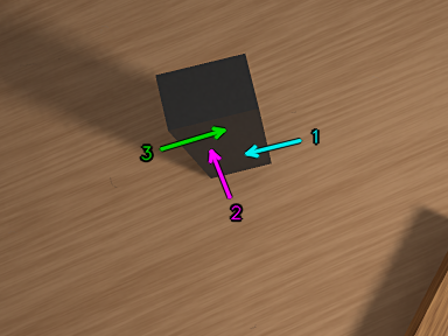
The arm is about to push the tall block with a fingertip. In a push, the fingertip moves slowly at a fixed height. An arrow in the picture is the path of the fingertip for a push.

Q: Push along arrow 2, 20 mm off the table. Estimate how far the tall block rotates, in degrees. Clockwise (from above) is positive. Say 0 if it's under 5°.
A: 30

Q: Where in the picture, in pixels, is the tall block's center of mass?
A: (224, 128)

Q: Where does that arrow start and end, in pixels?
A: From (229, 197) to (211, 151)
